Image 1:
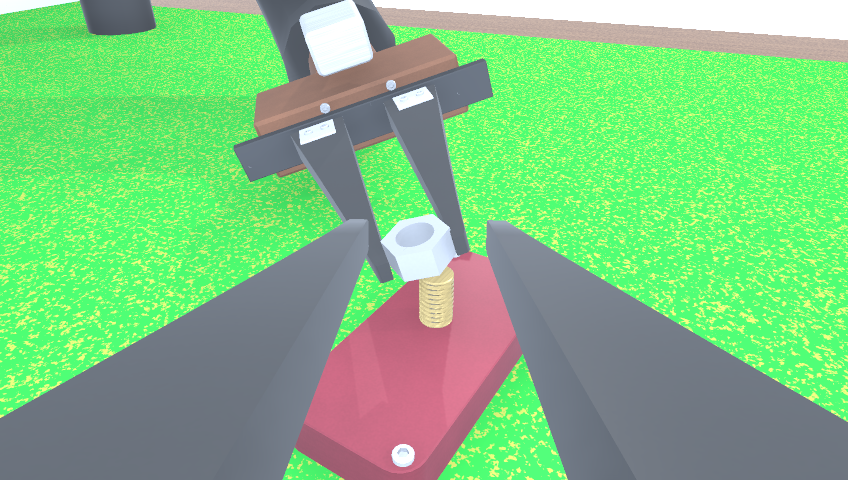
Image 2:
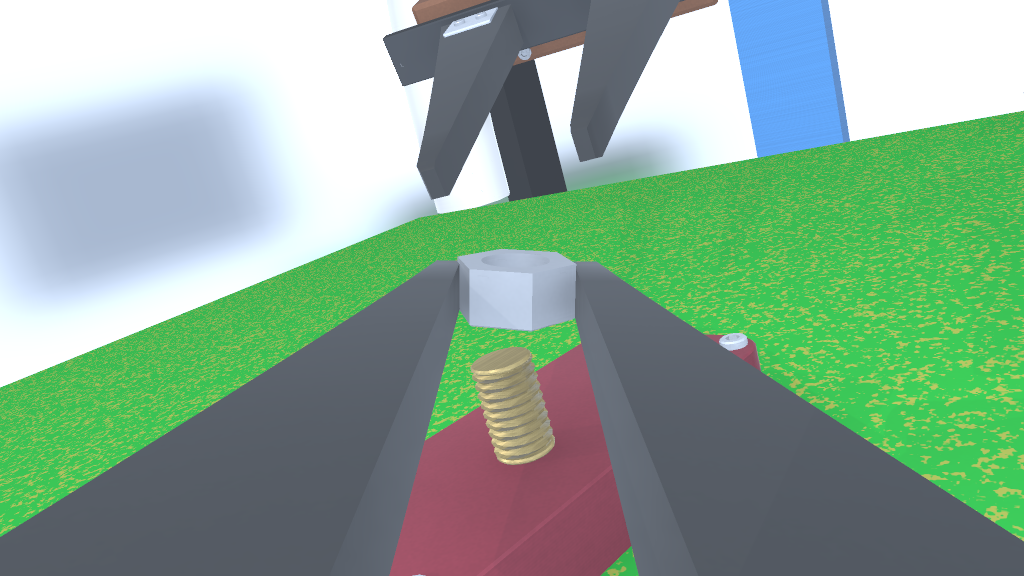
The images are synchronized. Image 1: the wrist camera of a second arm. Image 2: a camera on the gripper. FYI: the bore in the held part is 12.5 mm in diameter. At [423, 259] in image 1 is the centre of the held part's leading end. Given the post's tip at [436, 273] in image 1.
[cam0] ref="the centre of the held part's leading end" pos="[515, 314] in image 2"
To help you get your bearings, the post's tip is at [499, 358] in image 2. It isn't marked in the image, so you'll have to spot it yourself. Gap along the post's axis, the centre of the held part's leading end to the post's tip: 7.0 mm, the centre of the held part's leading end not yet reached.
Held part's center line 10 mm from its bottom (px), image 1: [414, 235]
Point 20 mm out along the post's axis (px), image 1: [437, 220]
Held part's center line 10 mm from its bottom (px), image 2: [515, 261]
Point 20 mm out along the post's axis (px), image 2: [470, 255]
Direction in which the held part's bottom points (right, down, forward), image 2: [-0.01, 0.97, 0.24]
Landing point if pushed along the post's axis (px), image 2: [525, 349]
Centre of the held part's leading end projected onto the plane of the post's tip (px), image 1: [423, 277]
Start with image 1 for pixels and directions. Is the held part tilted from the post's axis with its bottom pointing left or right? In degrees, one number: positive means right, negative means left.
15.0
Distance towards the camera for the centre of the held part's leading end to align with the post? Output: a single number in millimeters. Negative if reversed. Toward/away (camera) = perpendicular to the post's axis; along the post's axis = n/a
-2.6
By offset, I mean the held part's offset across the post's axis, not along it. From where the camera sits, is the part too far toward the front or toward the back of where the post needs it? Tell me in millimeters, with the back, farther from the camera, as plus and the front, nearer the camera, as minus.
-2.6 mm
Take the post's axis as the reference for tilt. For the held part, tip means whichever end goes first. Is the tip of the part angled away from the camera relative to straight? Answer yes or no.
yes
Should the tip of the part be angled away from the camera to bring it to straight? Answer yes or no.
no
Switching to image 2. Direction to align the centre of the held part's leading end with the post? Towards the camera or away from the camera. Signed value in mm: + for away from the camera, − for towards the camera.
-1.0
